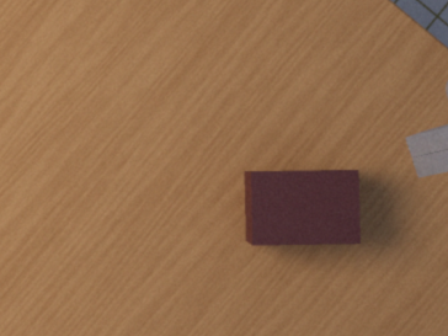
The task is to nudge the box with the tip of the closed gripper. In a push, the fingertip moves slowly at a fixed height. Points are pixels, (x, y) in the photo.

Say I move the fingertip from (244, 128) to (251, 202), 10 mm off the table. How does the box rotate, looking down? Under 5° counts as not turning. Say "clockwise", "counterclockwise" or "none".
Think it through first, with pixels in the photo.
In the photo, it goes mostly down.
The center of mass is at (300, 206).
The push's line passes left of the center of mass.
Pushing down, left of the center of mass, turns it counterclockwise.
Answer: counterclockwise
